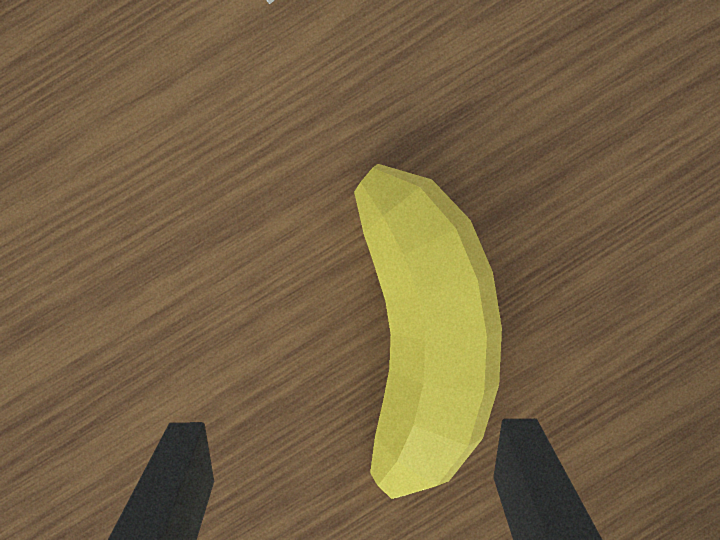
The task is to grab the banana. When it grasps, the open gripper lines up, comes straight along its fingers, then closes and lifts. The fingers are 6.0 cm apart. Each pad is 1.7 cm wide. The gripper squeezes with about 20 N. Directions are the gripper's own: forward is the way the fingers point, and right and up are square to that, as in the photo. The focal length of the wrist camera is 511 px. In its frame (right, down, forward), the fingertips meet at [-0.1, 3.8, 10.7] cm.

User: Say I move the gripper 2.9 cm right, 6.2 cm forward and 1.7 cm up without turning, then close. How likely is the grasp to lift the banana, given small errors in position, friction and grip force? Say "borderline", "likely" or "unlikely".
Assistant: borderline
